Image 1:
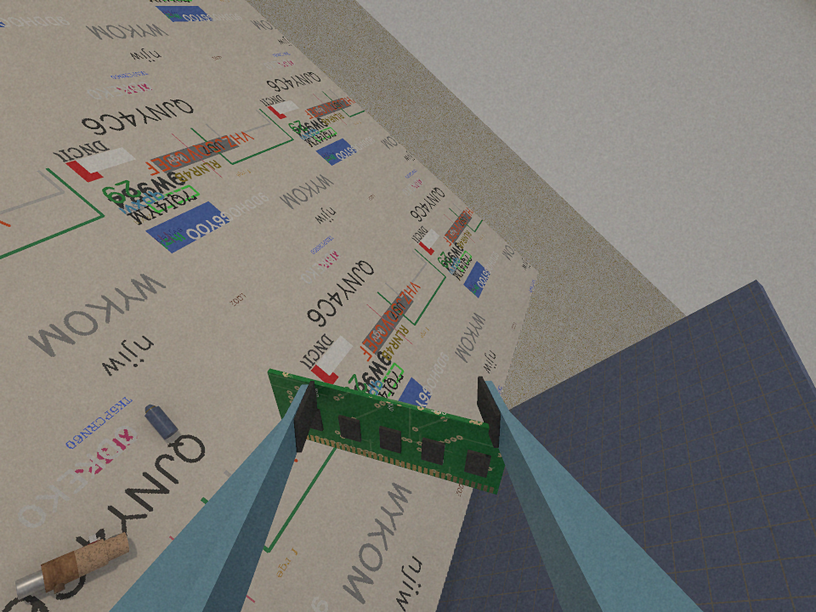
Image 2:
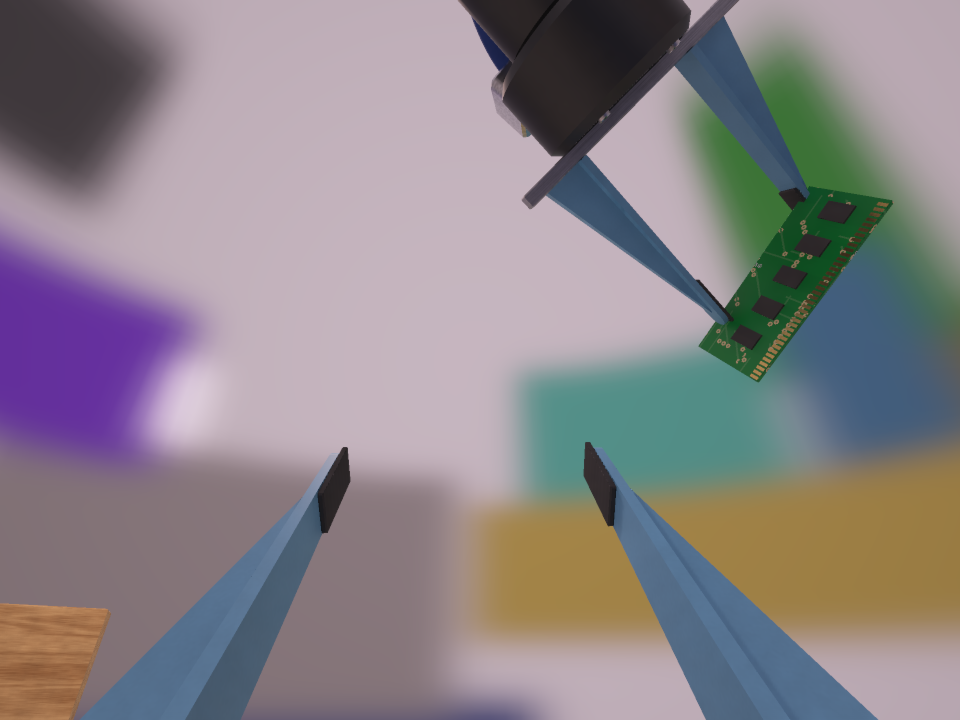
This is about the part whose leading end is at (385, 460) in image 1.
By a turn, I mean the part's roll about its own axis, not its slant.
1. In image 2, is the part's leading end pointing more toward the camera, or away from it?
Toward

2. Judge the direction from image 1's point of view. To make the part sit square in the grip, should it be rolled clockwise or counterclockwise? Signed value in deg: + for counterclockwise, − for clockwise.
19
